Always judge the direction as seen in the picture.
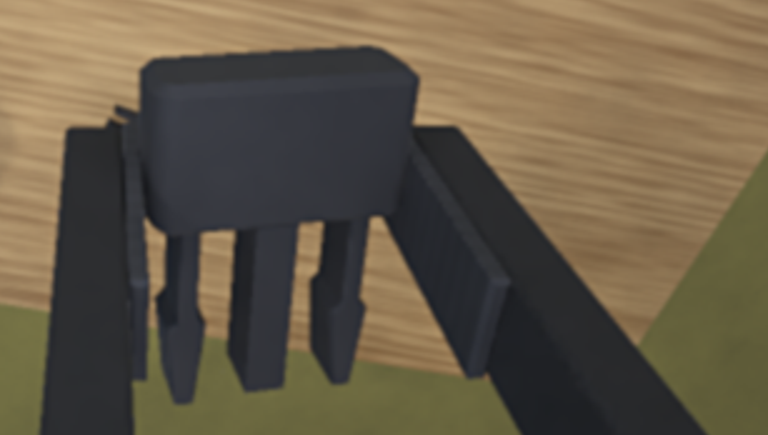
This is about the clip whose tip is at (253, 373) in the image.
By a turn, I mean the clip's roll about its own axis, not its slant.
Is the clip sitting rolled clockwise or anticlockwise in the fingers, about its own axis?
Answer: Anticlockwise

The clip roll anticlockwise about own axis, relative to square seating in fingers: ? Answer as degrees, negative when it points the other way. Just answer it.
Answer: +9

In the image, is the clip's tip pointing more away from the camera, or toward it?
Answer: Away
